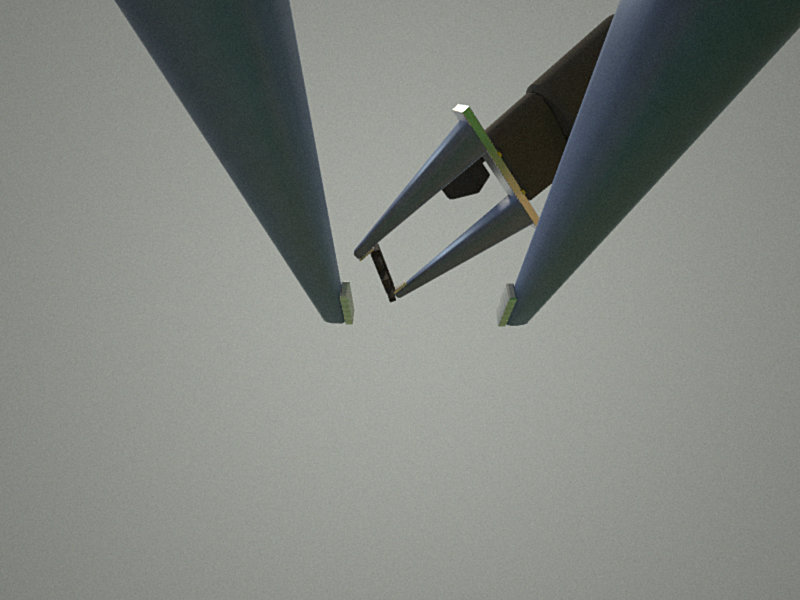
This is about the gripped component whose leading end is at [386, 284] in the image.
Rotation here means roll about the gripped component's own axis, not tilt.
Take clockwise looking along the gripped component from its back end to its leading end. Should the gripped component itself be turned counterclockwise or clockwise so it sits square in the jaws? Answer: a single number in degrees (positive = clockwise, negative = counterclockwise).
21
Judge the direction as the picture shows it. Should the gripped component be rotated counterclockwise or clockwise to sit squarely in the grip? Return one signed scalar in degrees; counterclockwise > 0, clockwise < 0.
21
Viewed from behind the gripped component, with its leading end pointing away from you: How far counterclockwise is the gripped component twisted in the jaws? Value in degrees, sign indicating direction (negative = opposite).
21
